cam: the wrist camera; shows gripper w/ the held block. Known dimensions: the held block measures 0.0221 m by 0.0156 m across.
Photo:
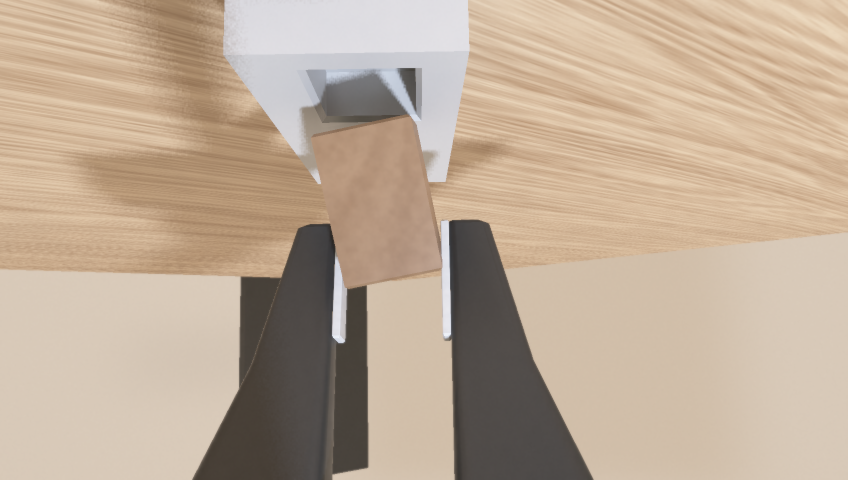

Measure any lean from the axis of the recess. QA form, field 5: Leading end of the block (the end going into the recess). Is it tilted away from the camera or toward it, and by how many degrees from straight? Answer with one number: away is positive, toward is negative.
-13°
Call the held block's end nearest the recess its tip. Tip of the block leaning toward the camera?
Yes
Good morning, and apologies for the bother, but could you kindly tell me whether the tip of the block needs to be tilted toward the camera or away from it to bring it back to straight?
Away
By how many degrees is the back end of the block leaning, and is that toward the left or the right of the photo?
12°, toward the right.
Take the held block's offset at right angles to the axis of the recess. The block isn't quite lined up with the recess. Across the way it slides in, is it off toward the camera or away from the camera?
away
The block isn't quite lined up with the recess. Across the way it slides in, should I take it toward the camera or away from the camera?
toward
